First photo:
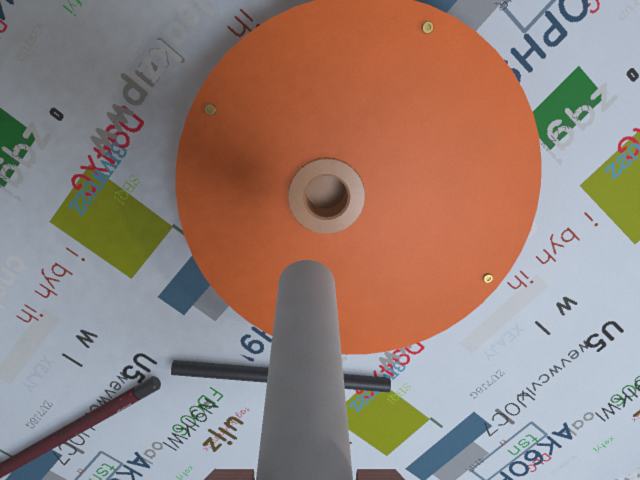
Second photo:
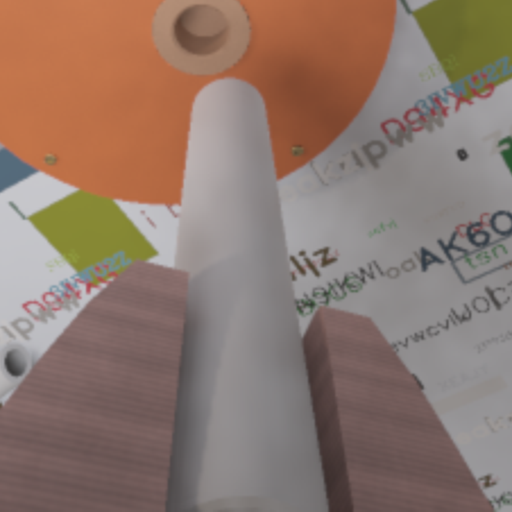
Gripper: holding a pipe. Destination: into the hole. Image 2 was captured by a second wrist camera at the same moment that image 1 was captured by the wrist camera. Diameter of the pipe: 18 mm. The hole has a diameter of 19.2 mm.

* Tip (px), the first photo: [306, 284]
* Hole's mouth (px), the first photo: [326, 197]
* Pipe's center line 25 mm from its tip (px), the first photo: [306, 334]
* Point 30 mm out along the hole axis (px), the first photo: [329, 216]
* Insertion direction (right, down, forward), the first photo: [-0.02, -0.35, 0.94]
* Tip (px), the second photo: [228, 112]
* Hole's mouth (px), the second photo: [201, 32]
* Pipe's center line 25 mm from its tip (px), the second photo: [229, 165]
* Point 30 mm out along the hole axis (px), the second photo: [194, 73]
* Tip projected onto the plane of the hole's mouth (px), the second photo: [234, 8]
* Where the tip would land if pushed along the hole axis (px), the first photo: [308, 223]

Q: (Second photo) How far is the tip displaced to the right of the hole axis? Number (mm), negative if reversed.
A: +10.4

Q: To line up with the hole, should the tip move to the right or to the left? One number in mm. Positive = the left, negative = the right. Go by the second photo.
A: +10.4

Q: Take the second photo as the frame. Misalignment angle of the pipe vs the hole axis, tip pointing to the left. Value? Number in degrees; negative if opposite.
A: +1.2

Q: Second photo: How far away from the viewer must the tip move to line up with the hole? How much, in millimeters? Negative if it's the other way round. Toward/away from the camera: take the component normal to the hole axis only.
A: +10.2

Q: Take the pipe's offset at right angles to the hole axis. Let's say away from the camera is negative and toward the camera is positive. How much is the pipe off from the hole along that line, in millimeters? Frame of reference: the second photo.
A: +10.2 mm

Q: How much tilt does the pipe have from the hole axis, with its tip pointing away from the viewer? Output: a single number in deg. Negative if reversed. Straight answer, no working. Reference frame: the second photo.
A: +7.7

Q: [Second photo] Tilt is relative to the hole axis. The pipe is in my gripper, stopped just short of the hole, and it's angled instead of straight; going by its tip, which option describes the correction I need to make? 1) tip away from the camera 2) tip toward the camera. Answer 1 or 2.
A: 2
